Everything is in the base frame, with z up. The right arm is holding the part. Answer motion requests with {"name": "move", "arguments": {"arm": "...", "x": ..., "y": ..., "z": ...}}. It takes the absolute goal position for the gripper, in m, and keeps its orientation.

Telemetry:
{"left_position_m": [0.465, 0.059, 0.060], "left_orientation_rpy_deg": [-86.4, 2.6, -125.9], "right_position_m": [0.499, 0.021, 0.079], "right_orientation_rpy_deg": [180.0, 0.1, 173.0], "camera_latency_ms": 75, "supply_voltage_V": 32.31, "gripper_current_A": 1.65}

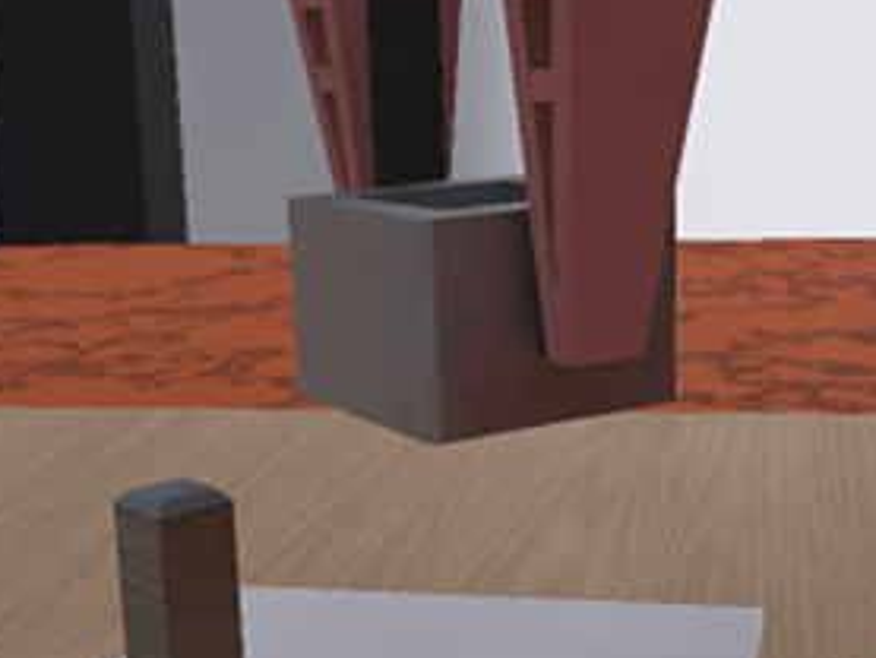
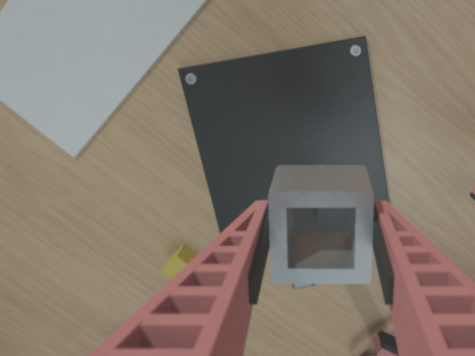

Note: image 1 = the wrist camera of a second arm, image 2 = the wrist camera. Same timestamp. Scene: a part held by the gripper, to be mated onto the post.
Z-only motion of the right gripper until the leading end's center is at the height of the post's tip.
{"name": "move", "arguments": {"arm": "right", "x": 0.499, "y": 0.021, "z": 0.073}}
